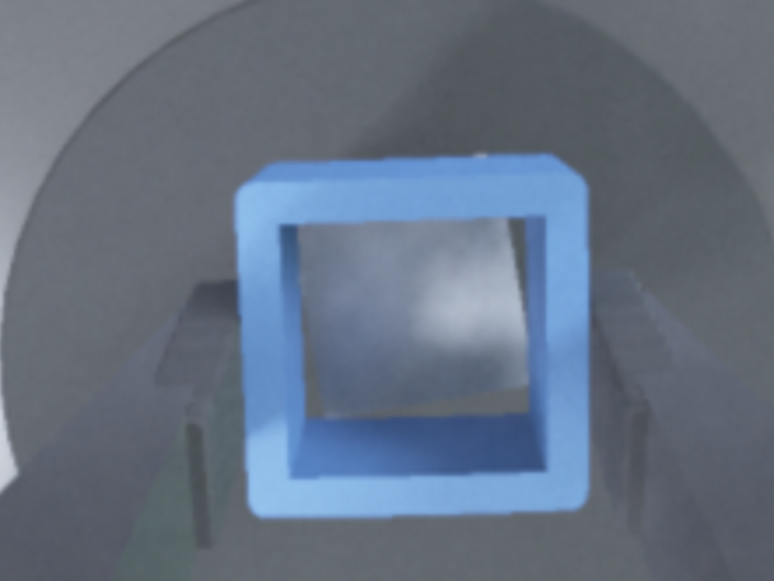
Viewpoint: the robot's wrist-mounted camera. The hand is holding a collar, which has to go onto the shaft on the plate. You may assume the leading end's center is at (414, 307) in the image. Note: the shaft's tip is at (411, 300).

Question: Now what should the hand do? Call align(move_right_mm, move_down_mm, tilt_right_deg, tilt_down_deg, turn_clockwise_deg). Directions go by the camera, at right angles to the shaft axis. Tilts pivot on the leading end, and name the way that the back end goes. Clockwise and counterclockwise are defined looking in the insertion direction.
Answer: align(-0.3, -0.1, 0, 0, -8)

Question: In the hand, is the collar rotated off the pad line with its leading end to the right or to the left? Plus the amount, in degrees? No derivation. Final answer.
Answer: 0 deg
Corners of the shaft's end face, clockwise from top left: (286, 213), (499, 175), (534, 383), (325, 419)
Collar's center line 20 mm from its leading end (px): (415, 346)
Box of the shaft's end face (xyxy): [286, 175, 534, 419]
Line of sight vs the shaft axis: 10 deg
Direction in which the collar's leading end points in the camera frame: [0.09, -0.06, 0.99]
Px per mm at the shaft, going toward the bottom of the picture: 8.9
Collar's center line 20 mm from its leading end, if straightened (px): (415, 346)
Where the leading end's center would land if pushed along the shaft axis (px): (414, 300)
